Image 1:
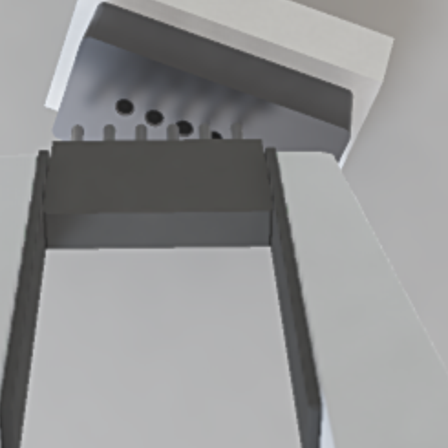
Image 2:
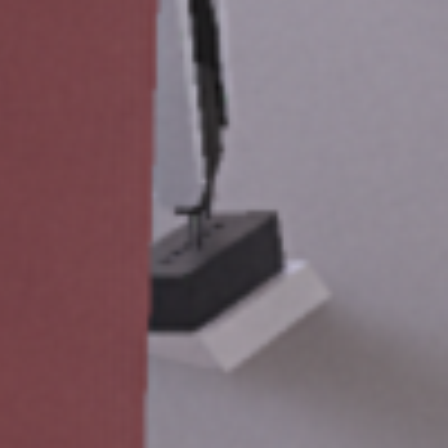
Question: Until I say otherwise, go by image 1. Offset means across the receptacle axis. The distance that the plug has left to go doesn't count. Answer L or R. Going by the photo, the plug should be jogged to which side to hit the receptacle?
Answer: R

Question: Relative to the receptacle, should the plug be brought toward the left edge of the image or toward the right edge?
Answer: It should be brought toward the right edge.

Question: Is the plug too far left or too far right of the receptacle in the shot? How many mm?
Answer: Left, 5 mm

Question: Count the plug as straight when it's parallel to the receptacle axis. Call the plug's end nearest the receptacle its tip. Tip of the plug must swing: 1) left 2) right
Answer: 2

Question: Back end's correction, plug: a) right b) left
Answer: b

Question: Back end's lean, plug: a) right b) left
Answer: a

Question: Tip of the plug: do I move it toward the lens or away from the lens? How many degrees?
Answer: Toward the lens, 6°

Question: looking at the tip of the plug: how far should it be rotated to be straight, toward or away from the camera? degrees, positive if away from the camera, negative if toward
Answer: -6°

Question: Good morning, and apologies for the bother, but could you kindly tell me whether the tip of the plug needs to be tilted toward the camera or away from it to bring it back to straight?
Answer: Toward

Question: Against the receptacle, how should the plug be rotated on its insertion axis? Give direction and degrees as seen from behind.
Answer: Clockwise 18°
